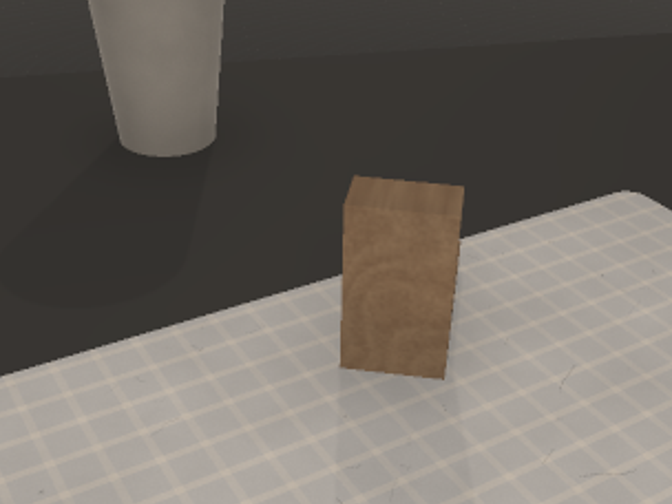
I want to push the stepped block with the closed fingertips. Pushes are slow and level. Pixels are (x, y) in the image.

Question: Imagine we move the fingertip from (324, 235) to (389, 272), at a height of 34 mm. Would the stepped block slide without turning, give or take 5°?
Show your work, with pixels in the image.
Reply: In the image, it goes mostly right.
The center of mass is at (402, 281). Projected to the push's height, it's at (404, 259).
The push's line passes below the center of mass.
Pushing right, below the center of mass, turns it counterclockwise.
Answer: No.
